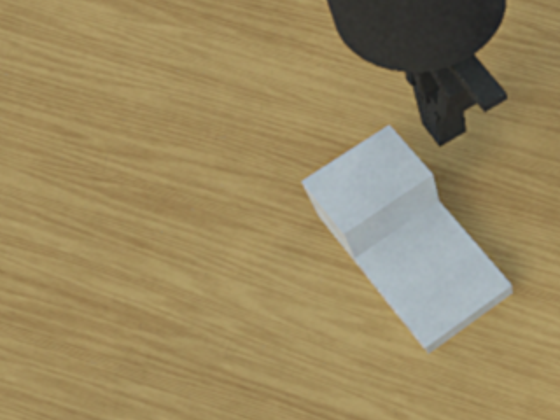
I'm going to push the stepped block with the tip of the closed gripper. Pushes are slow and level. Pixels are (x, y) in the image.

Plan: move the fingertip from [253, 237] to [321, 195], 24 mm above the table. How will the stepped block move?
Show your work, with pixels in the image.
In the image, it goes mostly right.
The center of mass is at [391, 220]. Projected to the push's height, it's at [389, 212].
The push's line passes above the center of mass.
Pushing right, above the center of mass, turns it clockwise.
Answer: It slides, and turns clockwise by about 10° (seen from above).
